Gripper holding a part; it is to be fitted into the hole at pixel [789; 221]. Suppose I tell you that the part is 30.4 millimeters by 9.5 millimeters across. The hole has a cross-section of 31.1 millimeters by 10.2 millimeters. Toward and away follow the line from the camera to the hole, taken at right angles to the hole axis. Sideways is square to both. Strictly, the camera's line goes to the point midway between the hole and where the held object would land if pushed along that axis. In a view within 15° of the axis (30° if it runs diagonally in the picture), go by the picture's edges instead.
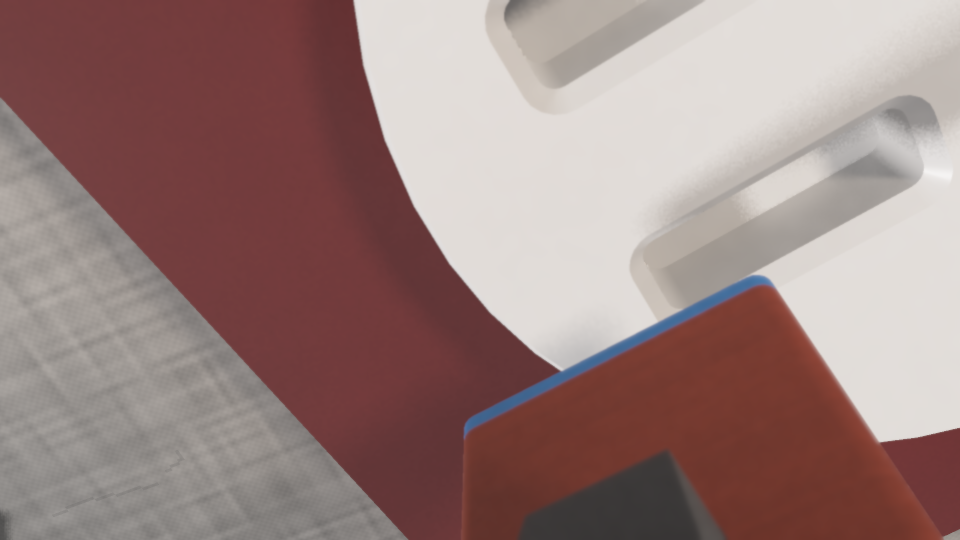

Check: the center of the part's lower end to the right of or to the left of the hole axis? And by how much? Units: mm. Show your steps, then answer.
Leading end at (627, 383), hole at (789, 221)
Gap along the axis ≈ 18.7 mm
Pushed straight in, it lands at (586, 283)
Its miss has a component of 203.6 px to the left
Scale that way ≈ 9.42 px/mm
Offset = 203.6 / 9.42 = 21.6 mm
So: Left, 21.6 mm

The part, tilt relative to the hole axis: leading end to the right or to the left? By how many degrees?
Right, 3°

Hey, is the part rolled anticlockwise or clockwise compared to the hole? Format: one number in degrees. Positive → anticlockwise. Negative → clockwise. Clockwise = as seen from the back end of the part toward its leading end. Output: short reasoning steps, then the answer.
Across its leading end, its midline runs from (491, 450) to (775, 310)
Matched to the hole, that would run from (490, 450) to (776, 310)
So it's rolled about 0°
So: 0

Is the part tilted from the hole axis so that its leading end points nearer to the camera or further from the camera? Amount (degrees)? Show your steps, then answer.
Leading end at (627, 383)
10 mm back along its center line: (646, 452)
If it were straight, that would be at (657, 455)
The difference has a component of 7.8 px nearer to the camera
At about 9.72 px/mm, that's 7.8 / 9.72 = 0.8 mm
Its back end leans asin(0.8 / 10) = 5° that way, so its leading end points further from the camera
So: Further, 5°

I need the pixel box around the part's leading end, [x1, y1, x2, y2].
[469, 275, 793, 479]

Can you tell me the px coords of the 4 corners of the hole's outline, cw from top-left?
(641, 257), (910, 106), (939, 184), (680, 324)

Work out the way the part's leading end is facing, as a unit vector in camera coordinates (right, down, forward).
[0.00, -0.44, 0.90]

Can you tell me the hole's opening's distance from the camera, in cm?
10.0 cm

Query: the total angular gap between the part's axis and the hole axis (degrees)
6°
